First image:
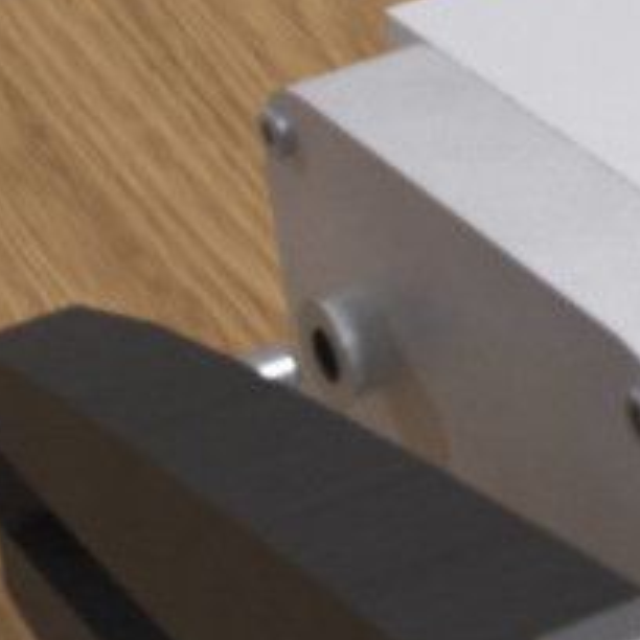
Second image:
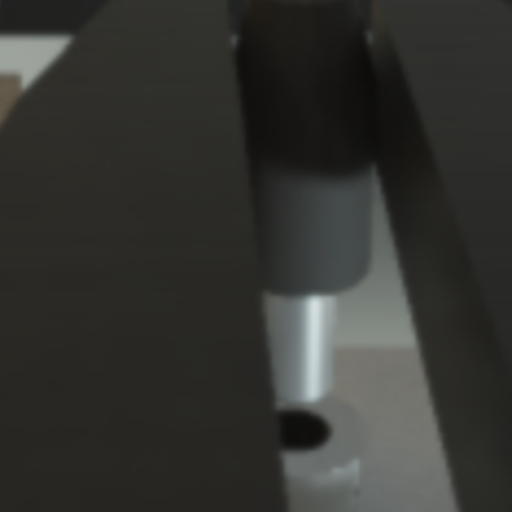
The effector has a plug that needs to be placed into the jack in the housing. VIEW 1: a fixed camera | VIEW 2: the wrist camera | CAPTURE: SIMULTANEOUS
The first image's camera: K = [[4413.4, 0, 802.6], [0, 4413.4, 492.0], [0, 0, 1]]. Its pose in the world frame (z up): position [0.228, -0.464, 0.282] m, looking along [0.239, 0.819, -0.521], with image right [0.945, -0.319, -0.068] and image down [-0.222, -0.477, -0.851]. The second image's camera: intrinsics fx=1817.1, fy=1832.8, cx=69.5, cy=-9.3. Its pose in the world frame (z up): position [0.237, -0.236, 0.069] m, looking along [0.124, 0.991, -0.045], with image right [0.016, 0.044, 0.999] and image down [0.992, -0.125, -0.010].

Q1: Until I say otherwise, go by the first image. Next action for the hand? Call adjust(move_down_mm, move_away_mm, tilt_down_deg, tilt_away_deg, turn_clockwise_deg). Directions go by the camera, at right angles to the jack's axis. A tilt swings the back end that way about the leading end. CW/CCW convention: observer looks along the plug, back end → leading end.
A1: adjust(0.0, 0.0, 0, 0, 0)
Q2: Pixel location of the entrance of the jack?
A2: [326, 355]
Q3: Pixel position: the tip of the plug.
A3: [292, 367]
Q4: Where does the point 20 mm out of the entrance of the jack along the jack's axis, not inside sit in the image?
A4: [134, 424]
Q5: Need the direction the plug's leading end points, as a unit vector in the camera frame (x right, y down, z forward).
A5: [0.84, -0.33, 0.43]
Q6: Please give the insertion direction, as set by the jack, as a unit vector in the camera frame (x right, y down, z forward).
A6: [0.84, -0.33, 0.43]
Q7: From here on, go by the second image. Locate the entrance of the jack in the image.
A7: [293, 430]
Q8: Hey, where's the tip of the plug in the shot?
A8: [294, 389]
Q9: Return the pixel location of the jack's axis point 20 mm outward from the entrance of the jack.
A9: [299, 193]
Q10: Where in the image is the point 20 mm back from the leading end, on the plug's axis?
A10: [300, 148]
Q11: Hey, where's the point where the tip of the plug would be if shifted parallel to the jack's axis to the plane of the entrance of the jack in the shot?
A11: [294, 430]
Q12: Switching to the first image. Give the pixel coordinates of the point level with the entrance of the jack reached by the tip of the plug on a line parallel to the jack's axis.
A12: [326, 355]
